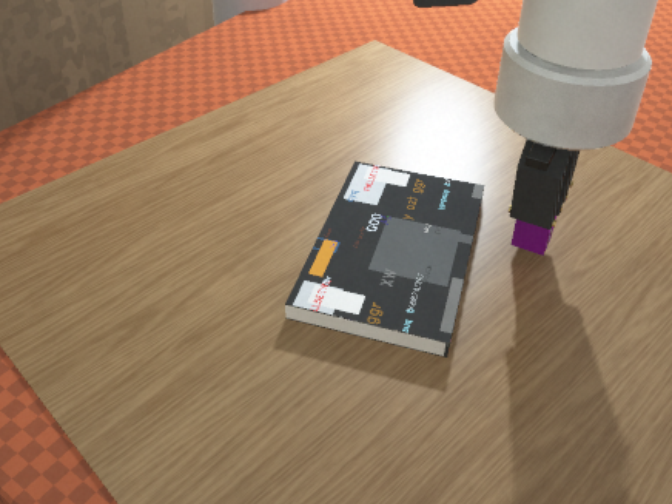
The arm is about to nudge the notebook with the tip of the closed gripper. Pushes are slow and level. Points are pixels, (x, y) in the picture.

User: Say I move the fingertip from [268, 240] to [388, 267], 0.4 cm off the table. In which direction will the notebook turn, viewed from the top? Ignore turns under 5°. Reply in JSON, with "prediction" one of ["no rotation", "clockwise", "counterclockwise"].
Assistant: {"prediction": "counterclockwise"}
